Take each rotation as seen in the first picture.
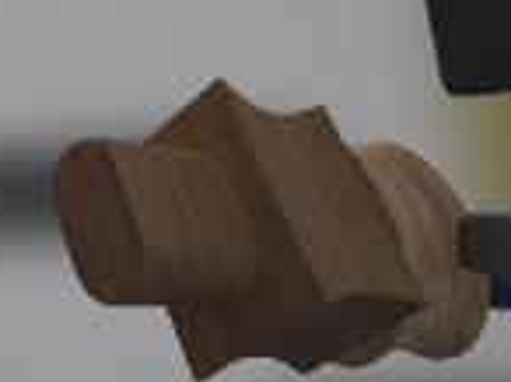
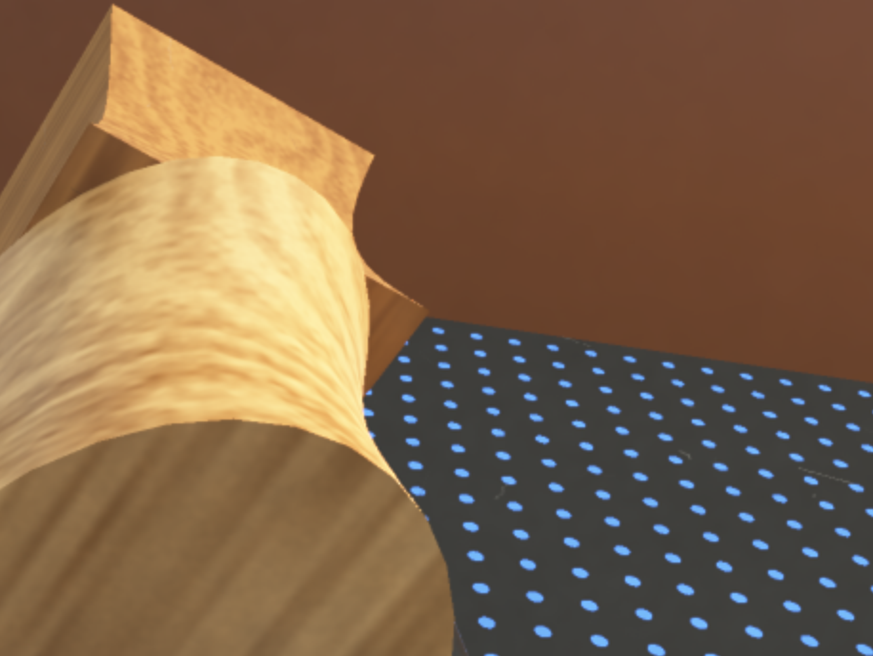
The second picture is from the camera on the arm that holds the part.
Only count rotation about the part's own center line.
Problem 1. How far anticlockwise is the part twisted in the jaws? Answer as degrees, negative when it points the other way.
30.7
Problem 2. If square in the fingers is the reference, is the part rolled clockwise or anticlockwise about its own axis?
anticlockwise
